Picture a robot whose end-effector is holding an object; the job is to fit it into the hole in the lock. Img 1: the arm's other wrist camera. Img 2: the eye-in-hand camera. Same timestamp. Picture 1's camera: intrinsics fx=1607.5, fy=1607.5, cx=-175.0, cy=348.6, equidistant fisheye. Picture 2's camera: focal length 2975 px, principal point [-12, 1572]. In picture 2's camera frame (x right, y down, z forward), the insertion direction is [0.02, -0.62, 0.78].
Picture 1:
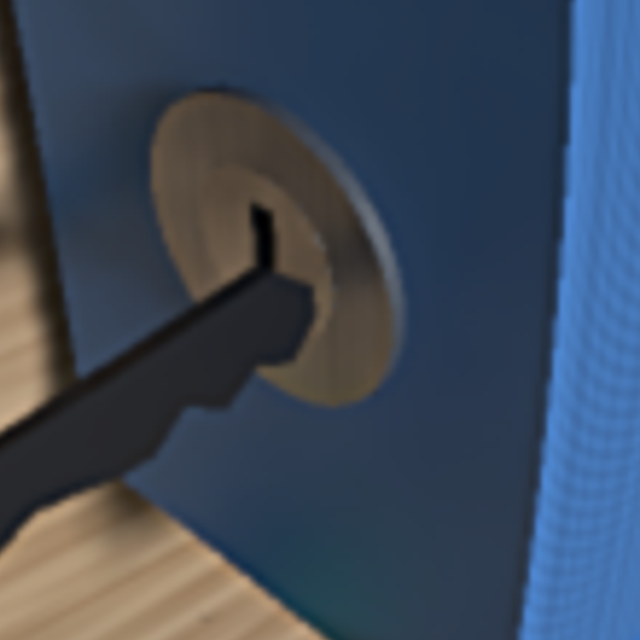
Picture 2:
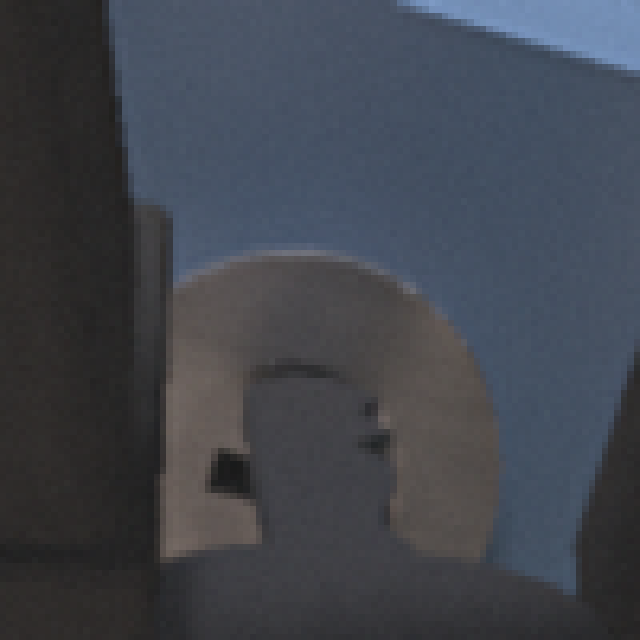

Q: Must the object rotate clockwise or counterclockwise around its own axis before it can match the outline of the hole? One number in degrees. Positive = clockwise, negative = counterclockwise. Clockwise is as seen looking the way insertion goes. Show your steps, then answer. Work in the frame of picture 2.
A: Across its tip, its midline runs from [289, 392] to [331, 396]
Matched to the hole, that would run from [290, 389] to [330, 400]
So it's rolled about 10° counterclockwise
Answer: 10
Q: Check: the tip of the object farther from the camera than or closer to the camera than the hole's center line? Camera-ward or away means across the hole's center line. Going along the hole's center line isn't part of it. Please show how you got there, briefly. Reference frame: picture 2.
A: Picture 2: tip at [310, 394], hole at [280, 487]
Picture 1: tip at [305, 296], hole at [265, 253]
Let g be the gap along the axis, d the offset away from picture 2's camera, and s the offset to the right in picture 2
s ≈ 2.6 mm
In picture 2 it looks -4.4 mm out along the axis: 0.32 g + 0.95 d - 0.02 s = -4.4
In picture 1 it looks -0.8 mm out along the axis: 0.85 g + 0.51 d + 0.16 s = -0.8
Solving: g = 1.6 mm, d = -5.1 mm
Answer: closer
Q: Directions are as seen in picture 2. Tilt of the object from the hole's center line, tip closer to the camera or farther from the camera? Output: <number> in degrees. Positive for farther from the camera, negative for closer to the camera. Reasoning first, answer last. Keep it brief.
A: If it were straight, the object would be seen about 17° from end-on
It's seen about 15° from end-on
Its rear end leans 17 - 15 = 2° closer to the camera, so its tip points farther from the camera
Answer: 2
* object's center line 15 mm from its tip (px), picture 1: [145, 405]
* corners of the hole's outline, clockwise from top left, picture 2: [216, 446], [357, 484], [343, 526], [204, 489]
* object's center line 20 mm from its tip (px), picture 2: [336, 503]
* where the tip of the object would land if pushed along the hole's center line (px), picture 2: [308, 385]
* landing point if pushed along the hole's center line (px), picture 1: [322, 285]
